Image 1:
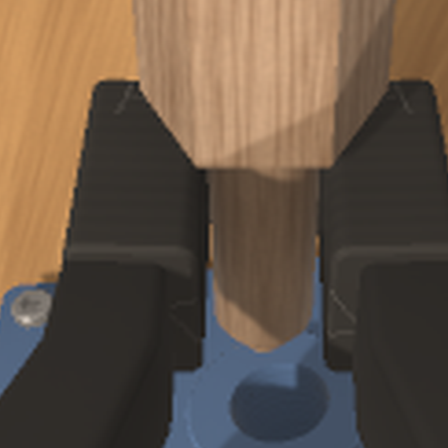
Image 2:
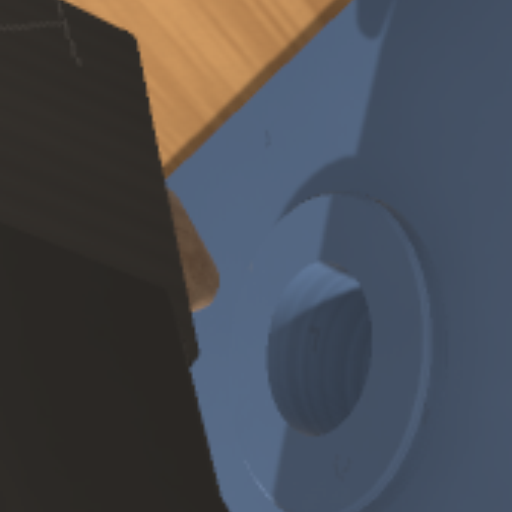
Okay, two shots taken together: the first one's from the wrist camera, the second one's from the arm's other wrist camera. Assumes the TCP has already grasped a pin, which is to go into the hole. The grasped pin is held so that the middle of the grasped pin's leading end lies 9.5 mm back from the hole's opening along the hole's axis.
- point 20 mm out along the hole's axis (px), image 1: (248, 297)

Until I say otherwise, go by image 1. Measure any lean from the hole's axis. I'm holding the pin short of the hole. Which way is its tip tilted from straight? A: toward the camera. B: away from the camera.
B
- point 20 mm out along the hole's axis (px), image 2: (82, 270)
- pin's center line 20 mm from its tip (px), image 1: (263, 229)
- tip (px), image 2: (201, 283)
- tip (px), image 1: (263, 340)
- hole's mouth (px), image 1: (279, 401)

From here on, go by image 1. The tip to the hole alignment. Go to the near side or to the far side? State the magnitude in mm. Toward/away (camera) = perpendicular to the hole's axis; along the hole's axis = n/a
2.3 mm to the near side

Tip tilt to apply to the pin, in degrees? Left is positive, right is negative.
-9°

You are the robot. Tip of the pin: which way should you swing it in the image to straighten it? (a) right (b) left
a
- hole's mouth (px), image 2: (317, 346)
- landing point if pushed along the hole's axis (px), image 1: (277, 387)
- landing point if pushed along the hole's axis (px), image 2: (308, 318)
